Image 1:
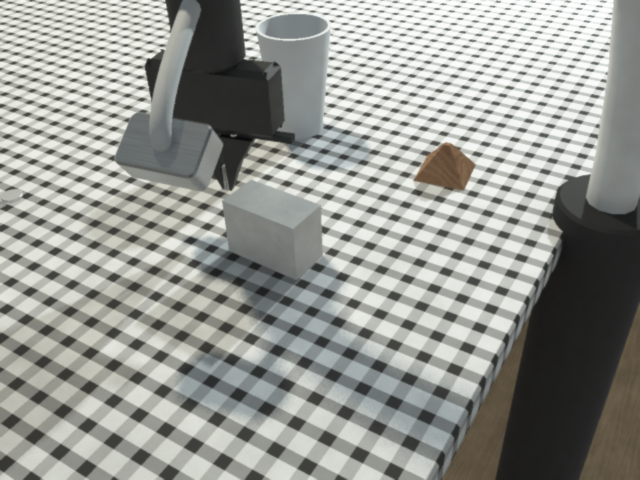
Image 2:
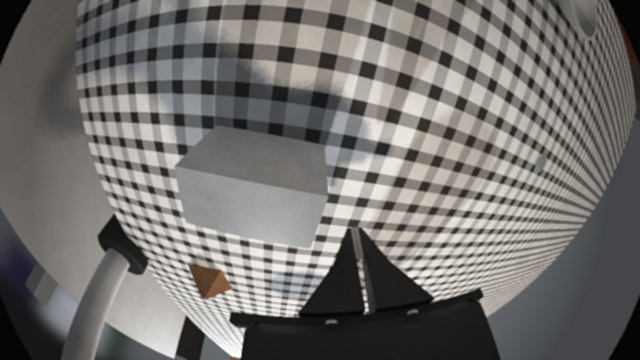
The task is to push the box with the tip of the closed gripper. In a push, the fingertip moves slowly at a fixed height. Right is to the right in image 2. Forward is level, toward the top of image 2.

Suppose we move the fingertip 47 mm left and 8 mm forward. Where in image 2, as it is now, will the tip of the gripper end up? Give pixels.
(276, 221)

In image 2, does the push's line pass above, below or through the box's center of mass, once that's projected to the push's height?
Below it

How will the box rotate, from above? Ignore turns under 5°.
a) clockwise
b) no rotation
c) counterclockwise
a

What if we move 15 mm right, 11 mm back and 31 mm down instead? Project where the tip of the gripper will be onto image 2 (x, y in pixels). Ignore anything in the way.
(366, 209)

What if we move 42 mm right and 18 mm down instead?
(407, 208)
